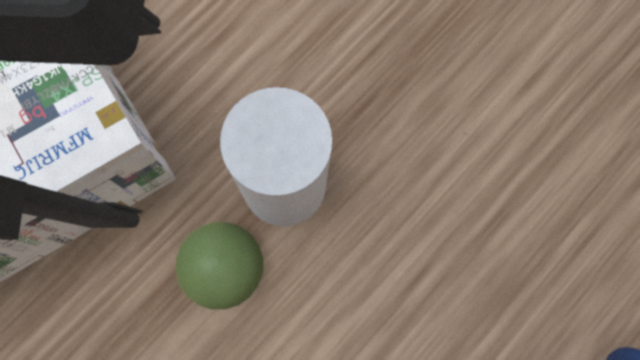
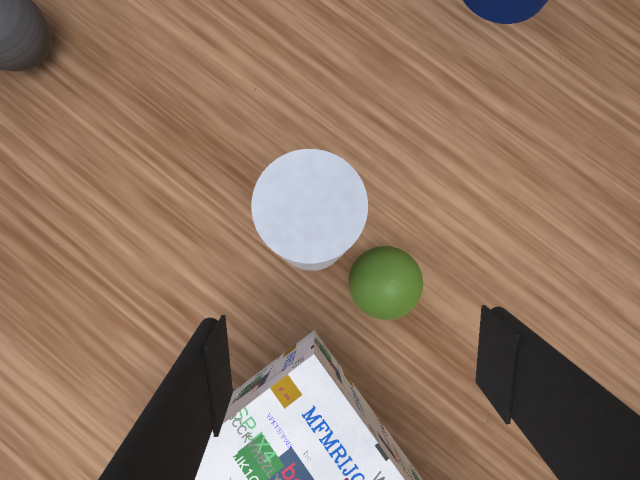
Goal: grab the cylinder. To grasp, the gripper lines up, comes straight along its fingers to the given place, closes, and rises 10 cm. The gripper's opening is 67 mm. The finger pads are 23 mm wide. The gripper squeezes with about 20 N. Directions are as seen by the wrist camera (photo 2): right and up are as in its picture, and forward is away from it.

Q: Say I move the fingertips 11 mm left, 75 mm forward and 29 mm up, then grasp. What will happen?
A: It's held firmly, and lifts cleanly.
